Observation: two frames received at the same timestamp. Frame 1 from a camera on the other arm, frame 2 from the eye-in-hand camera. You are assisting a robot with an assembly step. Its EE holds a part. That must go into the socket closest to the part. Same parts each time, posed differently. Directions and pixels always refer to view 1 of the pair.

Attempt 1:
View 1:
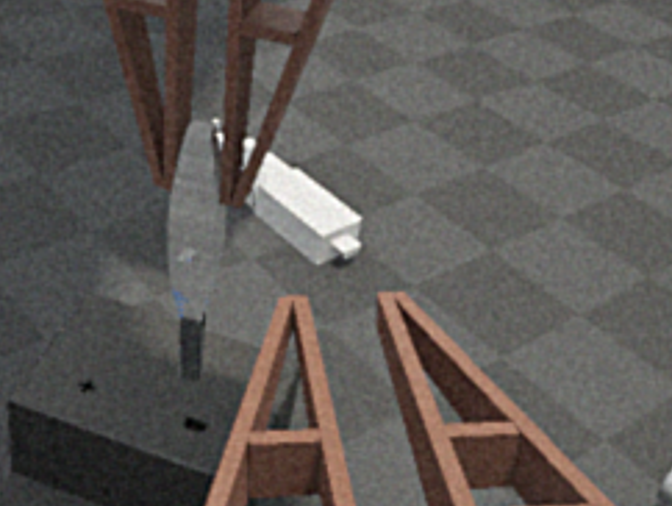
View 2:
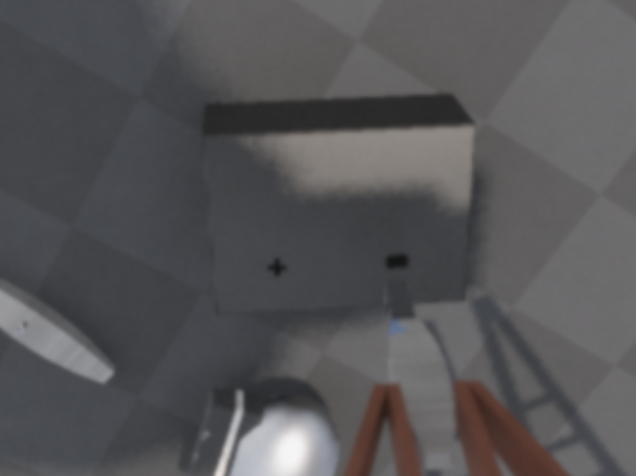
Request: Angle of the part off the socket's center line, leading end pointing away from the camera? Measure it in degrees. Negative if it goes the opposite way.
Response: -0.8
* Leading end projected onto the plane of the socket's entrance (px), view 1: [184, 419]
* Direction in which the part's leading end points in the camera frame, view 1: [-0.05, 0.79, 0.61]

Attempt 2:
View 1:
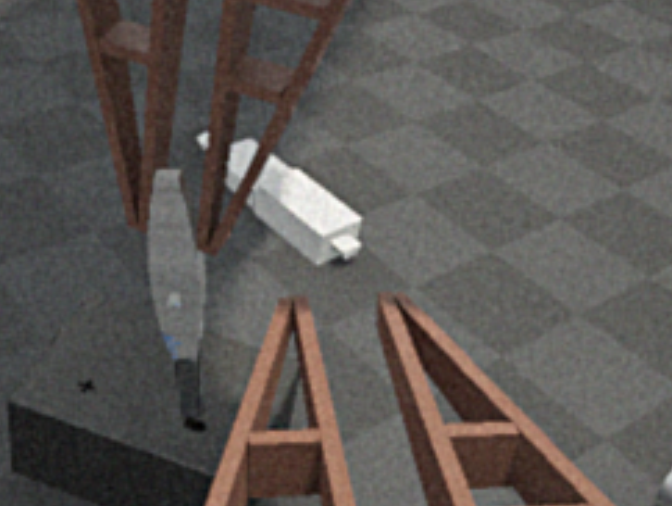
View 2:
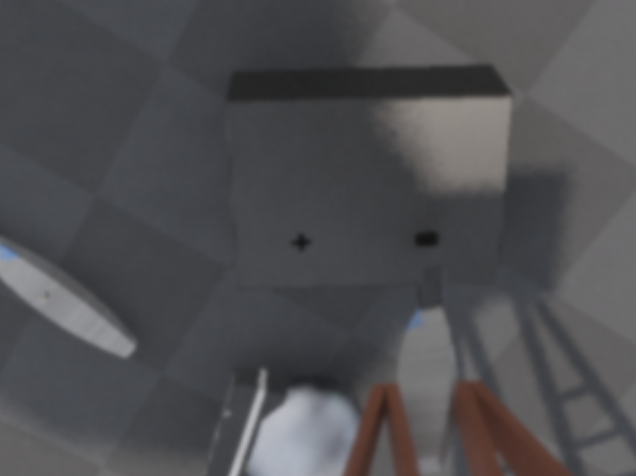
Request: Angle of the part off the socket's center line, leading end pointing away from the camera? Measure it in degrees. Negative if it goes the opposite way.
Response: 0.9
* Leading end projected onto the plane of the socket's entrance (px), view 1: [189, 437]
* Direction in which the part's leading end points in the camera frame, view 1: [0.06, 0.77, 0.63]

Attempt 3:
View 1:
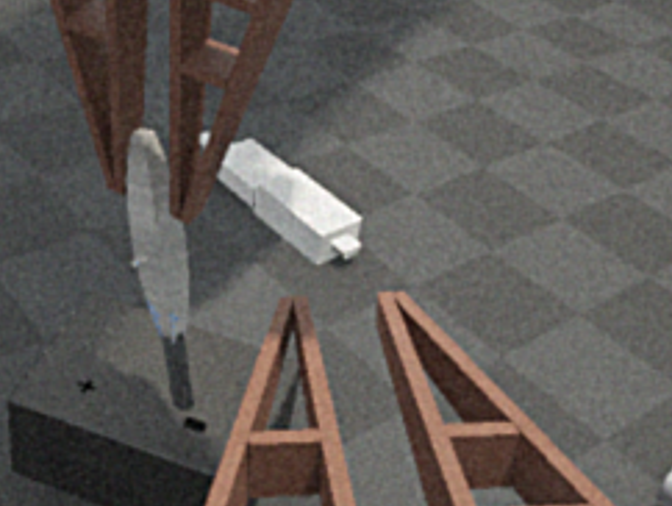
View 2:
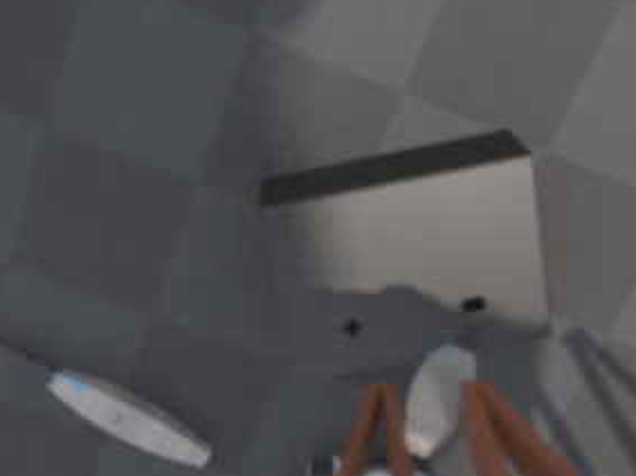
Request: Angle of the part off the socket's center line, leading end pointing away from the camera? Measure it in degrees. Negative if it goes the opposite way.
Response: -14.7
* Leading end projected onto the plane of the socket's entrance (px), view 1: [181, 429]
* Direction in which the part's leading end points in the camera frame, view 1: [0.12, 0.91, 0.40]

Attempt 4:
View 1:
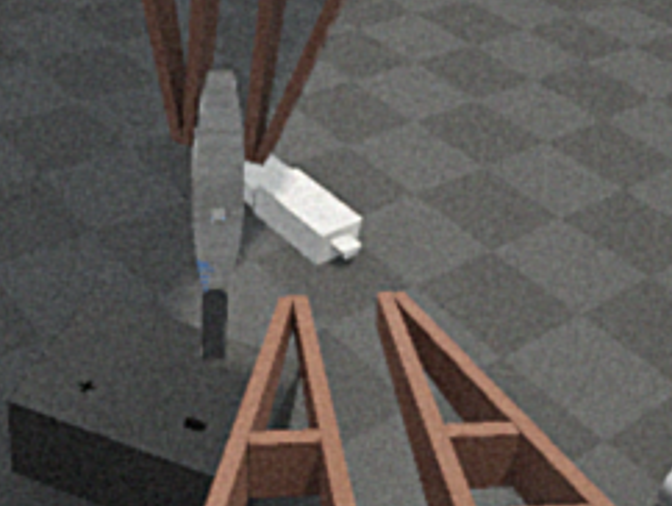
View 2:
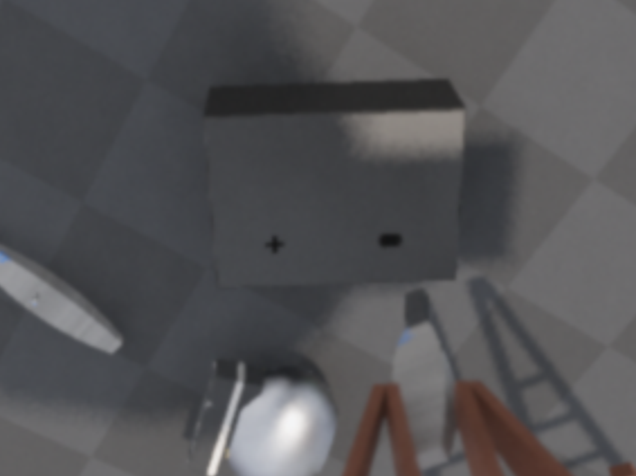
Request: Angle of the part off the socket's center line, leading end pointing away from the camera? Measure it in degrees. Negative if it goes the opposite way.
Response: -5.2
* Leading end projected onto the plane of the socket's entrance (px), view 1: [203, 435]
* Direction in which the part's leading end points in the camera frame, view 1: [-0.02, 0.83, 0.55]
